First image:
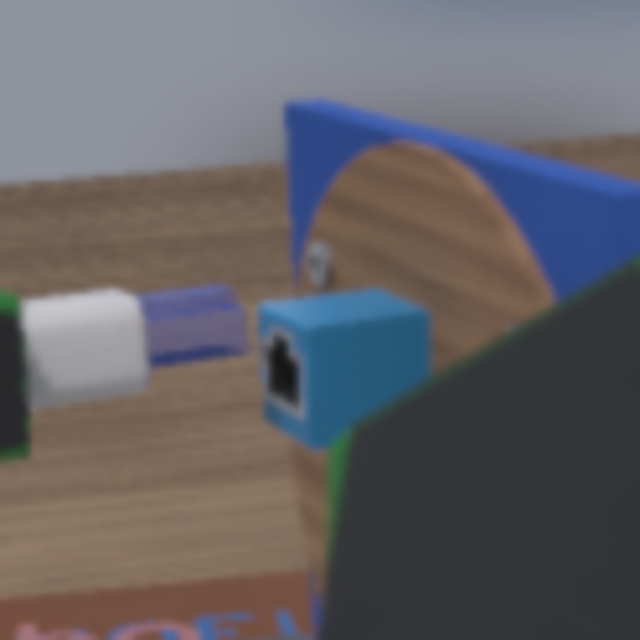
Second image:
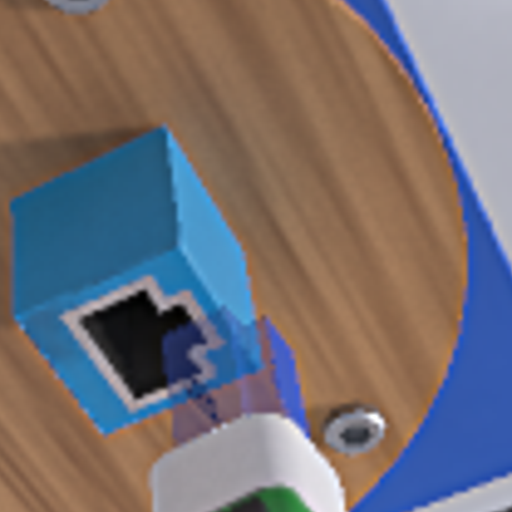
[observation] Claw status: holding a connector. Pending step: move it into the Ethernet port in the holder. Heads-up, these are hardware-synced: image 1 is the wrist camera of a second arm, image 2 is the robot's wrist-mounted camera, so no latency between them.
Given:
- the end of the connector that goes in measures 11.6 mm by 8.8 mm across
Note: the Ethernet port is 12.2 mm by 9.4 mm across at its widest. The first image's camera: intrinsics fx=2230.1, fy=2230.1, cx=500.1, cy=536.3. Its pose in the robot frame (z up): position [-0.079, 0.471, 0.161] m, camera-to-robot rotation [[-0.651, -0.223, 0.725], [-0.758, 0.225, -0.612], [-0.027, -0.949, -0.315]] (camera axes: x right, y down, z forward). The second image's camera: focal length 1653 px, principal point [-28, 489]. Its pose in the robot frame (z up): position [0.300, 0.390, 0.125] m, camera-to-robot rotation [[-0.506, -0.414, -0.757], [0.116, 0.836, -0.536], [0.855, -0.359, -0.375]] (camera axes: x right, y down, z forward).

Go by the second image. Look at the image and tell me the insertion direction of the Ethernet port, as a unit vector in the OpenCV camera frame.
[0.01, -0.72, 0.70]

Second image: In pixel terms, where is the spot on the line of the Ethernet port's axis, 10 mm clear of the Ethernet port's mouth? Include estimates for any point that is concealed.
[147, 417]

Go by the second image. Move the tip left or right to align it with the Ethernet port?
left

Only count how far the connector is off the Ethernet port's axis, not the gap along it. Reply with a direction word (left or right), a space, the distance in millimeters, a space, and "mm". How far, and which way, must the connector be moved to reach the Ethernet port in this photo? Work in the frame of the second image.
left 8 mm

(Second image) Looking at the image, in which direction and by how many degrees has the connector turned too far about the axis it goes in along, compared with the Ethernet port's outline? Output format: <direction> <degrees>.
counterclockwise 5

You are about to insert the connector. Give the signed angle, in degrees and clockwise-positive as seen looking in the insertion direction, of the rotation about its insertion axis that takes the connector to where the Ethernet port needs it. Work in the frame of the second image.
+5°

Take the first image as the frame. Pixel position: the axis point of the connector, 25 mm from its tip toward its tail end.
[60, 350]

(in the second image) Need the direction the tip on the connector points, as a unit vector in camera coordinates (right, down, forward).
[0.00, -0.73, 0.68]

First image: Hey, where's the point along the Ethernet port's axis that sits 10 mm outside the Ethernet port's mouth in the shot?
[217, 386]

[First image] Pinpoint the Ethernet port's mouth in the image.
[283, 376]

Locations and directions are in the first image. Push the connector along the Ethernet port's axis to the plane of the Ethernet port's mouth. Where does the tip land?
[279, 319]

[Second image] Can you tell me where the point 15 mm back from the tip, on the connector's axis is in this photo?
[244, 477]

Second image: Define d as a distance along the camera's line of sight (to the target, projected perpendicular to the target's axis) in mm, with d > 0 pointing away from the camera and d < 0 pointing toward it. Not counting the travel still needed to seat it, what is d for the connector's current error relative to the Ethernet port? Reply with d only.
-3

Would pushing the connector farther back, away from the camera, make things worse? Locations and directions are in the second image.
No

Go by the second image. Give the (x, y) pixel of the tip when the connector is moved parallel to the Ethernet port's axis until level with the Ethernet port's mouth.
[217, 310]

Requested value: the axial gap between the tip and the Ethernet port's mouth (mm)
7 mm

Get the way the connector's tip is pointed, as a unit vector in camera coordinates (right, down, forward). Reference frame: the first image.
[0.88, -0.18, 0.44]

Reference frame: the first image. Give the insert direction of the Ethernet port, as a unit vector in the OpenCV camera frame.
[0.89, -0.17, 0.43]

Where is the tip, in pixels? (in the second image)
[225, 358]

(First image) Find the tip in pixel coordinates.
[233, 325]

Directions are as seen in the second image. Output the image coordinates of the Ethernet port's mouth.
[140, 345]

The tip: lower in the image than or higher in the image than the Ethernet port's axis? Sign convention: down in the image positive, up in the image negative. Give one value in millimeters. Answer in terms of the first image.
-8

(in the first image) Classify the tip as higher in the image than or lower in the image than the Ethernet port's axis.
higher
